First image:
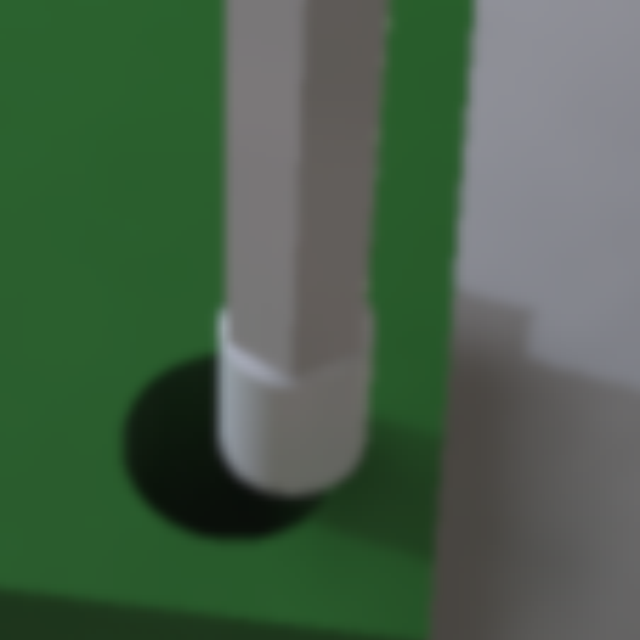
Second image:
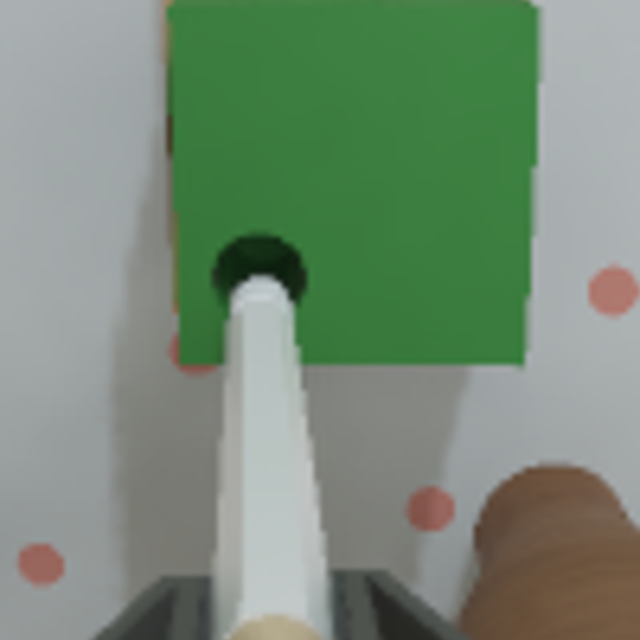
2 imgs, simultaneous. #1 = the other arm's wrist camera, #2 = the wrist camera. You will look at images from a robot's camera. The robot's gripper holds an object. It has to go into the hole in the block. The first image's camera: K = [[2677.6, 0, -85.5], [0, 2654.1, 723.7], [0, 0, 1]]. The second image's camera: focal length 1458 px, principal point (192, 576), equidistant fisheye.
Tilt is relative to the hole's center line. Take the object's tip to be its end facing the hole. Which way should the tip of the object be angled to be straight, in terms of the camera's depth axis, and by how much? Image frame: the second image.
Toward the camera, 6°
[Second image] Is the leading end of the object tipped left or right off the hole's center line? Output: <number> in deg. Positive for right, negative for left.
-1
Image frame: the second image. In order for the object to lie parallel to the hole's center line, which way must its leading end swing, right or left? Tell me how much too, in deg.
Right, 1°
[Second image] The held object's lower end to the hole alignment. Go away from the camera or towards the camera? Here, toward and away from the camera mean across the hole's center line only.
Towards
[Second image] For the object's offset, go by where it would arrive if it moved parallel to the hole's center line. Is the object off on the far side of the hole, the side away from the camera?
Yes
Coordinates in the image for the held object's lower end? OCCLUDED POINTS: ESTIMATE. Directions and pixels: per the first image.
(292, 441)
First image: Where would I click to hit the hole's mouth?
(231, 446)
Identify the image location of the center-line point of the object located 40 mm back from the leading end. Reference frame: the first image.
(308, 37)
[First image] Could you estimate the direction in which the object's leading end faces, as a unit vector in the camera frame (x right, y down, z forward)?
[0.10, 0.46, 0.88]
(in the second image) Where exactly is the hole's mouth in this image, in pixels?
(259, 279)
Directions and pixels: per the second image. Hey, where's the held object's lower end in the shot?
(259, 306)
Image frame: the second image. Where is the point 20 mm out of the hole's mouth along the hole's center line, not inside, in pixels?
(256, 318)
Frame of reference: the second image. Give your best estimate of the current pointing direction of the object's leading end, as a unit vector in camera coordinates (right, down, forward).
[0.04, -0.38, 0.92]
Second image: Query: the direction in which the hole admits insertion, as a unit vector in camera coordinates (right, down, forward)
[0.07, -0.47, 0.88]
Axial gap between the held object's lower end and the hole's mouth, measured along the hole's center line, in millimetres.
1.5 mm
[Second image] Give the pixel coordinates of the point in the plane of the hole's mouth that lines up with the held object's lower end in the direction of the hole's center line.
(260, 303)
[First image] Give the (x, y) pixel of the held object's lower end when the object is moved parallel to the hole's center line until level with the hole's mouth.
(290, 452)
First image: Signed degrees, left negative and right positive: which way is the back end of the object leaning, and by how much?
-6°
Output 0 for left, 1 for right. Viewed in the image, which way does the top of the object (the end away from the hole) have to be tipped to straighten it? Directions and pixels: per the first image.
1
